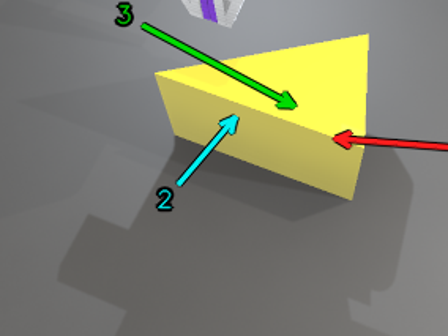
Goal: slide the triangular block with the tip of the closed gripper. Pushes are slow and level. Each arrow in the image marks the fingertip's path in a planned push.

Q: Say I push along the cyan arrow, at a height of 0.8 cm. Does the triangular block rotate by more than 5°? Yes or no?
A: Yes
